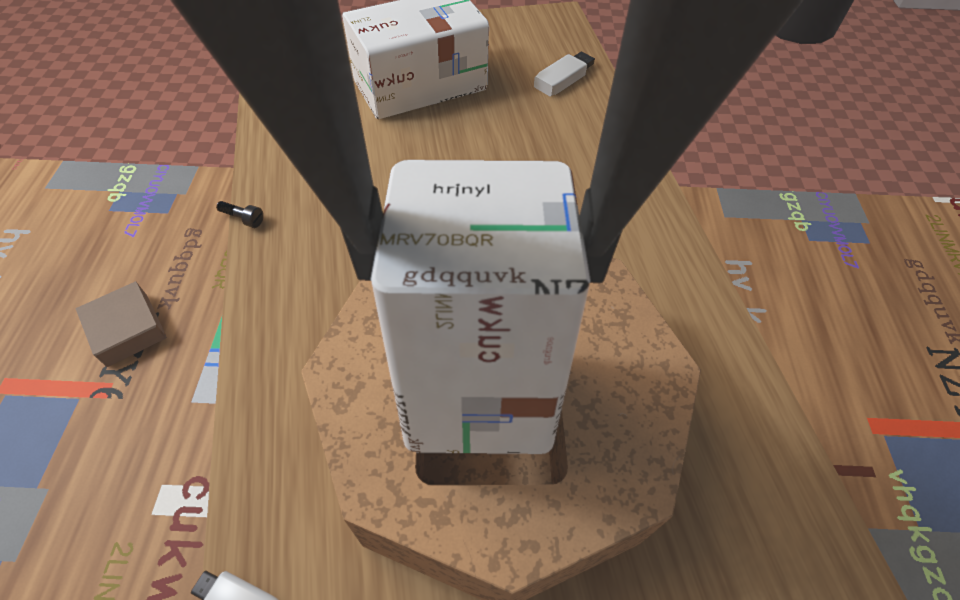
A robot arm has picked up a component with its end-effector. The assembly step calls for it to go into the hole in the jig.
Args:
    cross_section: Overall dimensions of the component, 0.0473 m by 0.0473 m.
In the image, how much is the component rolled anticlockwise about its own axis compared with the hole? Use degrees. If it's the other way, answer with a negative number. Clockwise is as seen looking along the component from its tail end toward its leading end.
-1
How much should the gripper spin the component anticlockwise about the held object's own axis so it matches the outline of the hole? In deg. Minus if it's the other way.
1
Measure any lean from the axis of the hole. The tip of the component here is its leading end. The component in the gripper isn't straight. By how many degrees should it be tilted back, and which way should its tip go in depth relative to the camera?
6°, tip away from the camera
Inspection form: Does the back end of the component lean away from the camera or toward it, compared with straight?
The back end leans 6° away from the camera.
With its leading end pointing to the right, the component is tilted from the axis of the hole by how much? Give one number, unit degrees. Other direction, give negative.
1
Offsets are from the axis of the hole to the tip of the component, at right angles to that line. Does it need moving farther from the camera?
No.
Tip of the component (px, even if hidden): (479, 389)
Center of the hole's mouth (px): (490, 412)
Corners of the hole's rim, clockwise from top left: (420, 349), (555, 349), (569, 484), (414, 485)
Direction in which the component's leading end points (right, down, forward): [0.00, 0.66, 0.76]
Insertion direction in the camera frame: [-0.02, 0.57, 0.82]
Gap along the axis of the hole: 12.0 mm
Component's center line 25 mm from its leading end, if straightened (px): (480, 353)
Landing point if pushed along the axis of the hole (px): (478, 404)
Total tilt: 6°
